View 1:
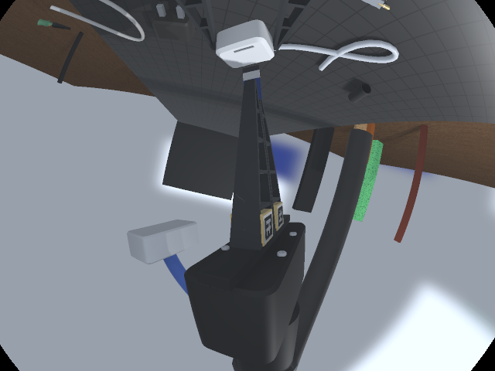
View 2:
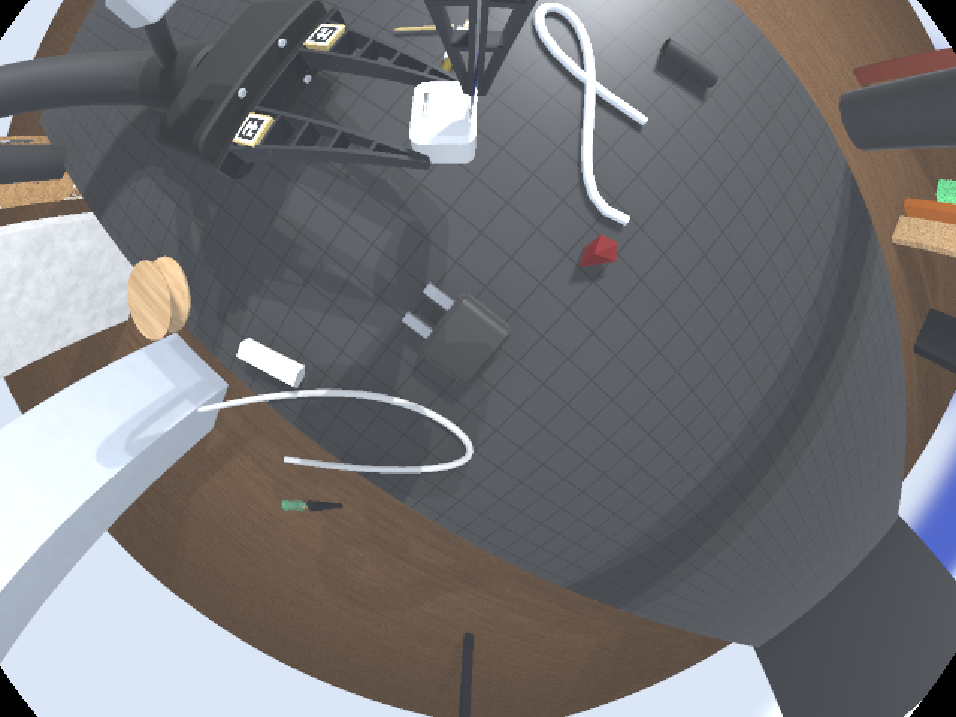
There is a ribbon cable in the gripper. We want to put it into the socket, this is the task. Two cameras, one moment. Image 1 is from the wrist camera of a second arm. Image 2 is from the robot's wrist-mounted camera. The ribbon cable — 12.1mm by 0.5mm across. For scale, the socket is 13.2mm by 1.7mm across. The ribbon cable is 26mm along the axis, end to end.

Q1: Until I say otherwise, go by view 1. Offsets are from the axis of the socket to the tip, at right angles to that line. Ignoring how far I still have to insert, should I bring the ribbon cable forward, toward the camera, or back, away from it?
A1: I should bring it forward.
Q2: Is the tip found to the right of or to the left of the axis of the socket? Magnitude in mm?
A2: right, 4 mm
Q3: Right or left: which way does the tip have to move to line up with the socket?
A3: left
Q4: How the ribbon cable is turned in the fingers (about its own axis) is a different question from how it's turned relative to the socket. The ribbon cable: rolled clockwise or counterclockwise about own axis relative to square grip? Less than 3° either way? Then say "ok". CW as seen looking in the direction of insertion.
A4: ok
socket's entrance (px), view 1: (243, 49)
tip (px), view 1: (250, 66)
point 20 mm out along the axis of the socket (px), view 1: (244, 75)
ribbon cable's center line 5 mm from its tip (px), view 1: (251, 72)
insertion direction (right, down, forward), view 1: [-0.02, -1.00, -0.05]
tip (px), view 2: (470, 106)
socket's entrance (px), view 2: (425, 104)
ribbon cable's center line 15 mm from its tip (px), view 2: (474, 82)
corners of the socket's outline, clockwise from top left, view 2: (424, 92), (428, 92), (426, 116), (421, 116)
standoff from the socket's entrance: 2 mm
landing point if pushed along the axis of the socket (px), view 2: (470, 109)
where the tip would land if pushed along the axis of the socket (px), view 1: (250, 64)
